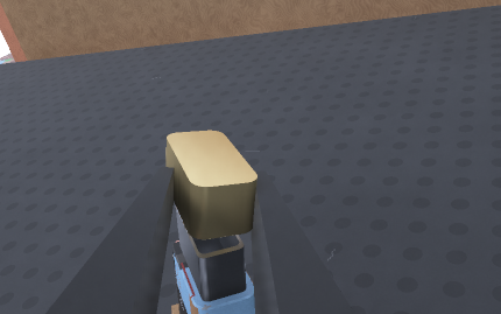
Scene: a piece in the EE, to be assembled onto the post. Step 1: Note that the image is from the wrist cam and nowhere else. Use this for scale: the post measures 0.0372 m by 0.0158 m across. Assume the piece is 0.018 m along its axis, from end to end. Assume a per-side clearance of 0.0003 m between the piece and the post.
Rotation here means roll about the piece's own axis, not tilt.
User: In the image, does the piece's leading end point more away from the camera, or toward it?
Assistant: away

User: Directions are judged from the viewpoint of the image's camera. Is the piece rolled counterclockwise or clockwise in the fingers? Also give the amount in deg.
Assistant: counterclockwise, 18°
